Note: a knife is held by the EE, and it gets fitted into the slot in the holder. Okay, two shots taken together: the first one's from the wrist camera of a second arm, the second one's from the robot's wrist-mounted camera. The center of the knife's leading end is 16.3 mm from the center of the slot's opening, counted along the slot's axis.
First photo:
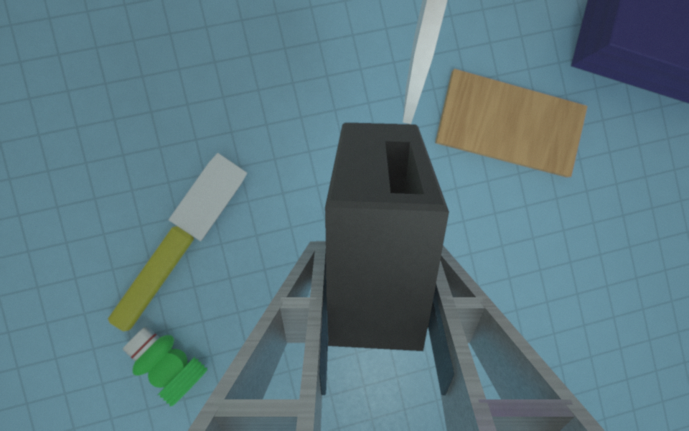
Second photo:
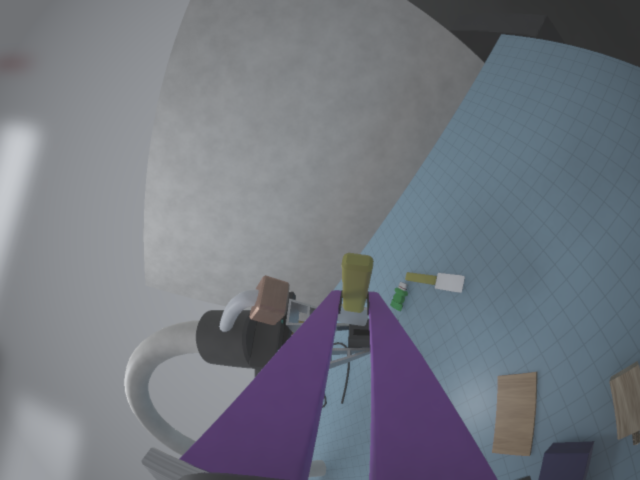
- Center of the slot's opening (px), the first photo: [401, 163]
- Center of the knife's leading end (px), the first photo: [407, 103]
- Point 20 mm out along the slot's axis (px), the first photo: [411, 61]
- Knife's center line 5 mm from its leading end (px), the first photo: [416, 68]
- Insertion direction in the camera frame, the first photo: [-0.01, 0.85, 0.52]
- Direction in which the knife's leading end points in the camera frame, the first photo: [-0.15, 0.84, 0.51]
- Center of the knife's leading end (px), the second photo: [351, 323]
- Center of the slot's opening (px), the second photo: [368, 332]
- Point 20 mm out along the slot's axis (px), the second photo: [369, 324]
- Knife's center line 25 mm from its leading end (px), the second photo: [352, 316]
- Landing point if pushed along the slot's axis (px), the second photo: [351, 330]
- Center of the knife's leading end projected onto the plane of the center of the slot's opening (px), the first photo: [398, 198]

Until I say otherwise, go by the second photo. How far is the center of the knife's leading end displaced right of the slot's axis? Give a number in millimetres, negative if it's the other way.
-15

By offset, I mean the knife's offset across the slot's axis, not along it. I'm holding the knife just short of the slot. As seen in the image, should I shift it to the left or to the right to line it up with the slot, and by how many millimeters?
To the right, 15 mm

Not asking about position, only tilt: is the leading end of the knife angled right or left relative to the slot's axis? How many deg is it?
1.3° left

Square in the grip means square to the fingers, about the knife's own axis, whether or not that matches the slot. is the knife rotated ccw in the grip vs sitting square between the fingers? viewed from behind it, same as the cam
no

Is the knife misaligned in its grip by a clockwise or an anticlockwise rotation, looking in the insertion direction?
Clockwise

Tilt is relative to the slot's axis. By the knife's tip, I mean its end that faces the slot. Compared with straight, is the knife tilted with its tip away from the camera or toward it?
It's tilted with its tip away from the camera.

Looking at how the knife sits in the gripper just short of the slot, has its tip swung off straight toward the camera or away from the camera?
Its tip has swung 7.9° away from the camera.

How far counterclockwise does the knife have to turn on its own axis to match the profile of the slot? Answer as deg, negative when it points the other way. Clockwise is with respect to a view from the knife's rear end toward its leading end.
5.9

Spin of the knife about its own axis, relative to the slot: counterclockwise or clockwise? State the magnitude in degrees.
5.9° clockwise
